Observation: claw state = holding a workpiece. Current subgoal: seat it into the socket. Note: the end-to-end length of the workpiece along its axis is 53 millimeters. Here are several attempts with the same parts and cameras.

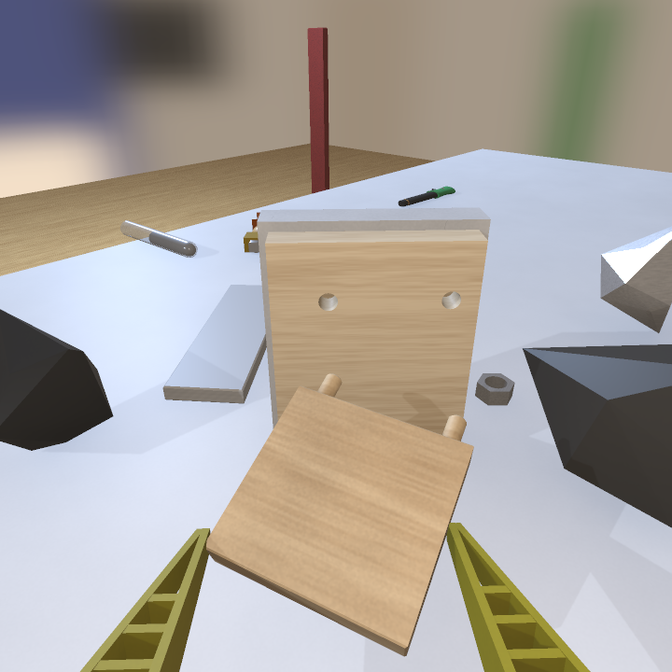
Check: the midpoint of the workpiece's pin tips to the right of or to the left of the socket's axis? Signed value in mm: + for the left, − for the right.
5
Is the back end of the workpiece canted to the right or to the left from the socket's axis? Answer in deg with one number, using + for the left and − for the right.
30.9
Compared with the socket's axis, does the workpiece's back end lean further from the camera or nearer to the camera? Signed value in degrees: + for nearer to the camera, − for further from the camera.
-16.2
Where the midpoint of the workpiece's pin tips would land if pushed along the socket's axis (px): (386,358)

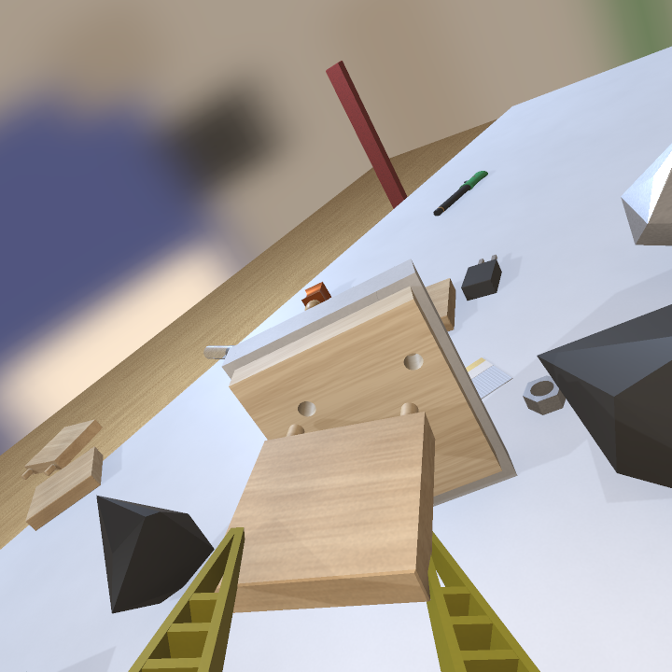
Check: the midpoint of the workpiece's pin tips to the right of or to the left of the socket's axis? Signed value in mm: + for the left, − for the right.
2
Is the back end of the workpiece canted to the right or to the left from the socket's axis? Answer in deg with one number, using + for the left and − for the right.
8.7
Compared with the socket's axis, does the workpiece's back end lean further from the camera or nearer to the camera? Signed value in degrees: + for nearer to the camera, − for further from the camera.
-5.0
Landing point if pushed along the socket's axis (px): (351,406)

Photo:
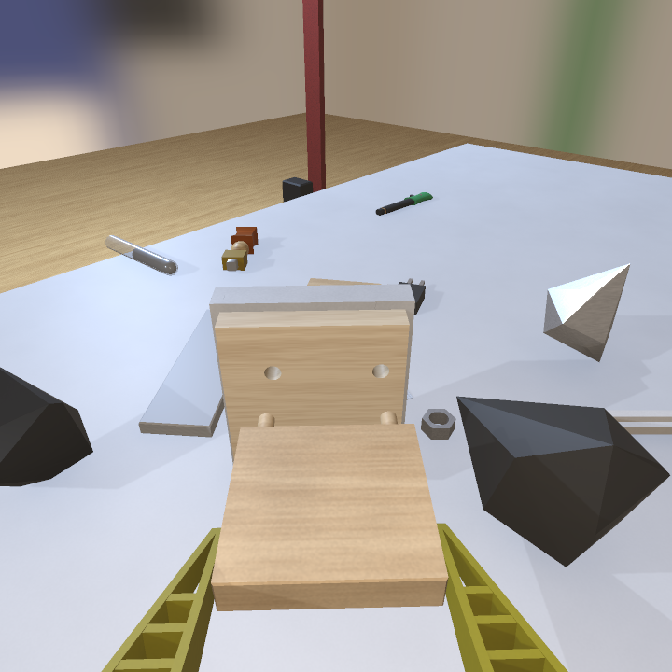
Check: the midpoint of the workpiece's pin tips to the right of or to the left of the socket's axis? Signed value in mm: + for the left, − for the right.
0
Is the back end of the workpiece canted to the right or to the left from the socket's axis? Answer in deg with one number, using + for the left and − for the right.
0.0
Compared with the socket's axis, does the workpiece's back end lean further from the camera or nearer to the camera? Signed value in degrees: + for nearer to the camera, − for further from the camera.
0.0
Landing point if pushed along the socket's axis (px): (326,372)

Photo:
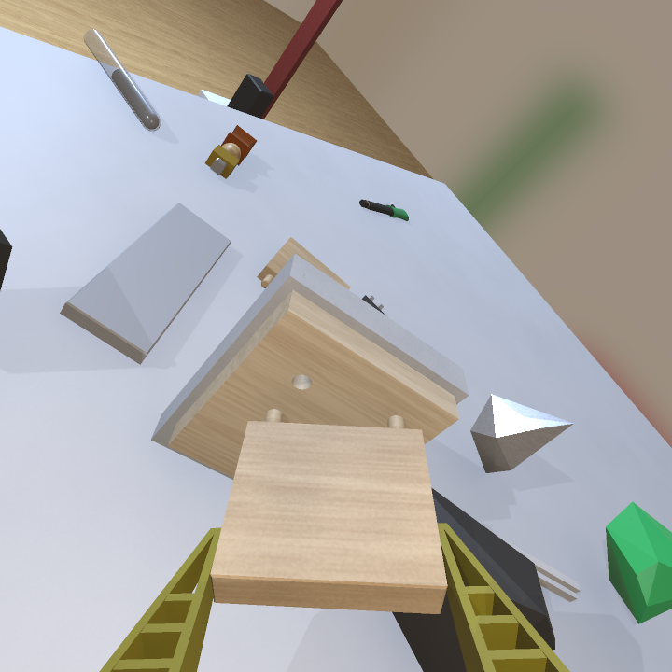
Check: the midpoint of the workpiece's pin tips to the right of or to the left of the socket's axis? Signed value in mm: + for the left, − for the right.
4
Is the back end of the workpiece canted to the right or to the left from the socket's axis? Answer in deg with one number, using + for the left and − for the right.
-1.1
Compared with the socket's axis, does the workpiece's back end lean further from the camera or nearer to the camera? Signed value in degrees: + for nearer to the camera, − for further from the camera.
5.3
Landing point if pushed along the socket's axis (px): (335,415)

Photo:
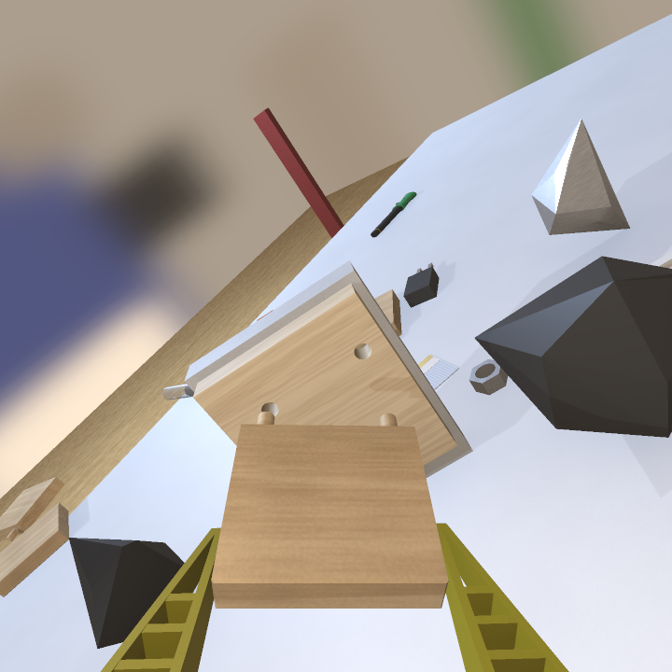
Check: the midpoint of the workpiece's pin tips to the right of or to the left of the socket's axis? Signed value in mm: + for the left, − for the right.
-2
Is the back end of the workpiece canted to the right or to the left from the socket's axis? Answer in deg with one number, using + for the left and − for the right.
5.3
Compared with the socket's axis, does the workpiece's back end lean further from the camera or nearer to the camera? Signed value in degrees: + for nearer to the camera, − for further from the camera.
-9.0
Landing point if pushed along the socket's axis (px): (323,391)

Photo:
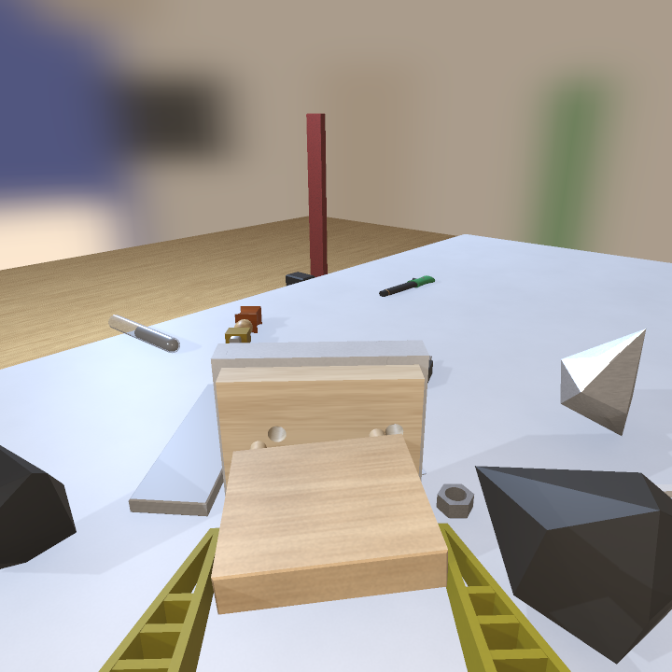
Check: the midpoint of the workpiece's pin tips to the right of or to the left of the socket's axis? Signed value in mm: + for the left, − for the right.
5
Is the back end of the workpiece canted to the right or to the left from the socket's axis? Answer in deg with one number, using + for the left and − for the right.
-3.7
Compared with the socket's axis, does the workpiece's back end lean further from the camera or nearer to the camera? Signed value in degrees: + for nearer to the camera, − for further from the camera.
2.1
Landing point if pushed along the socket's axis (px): (318,437)
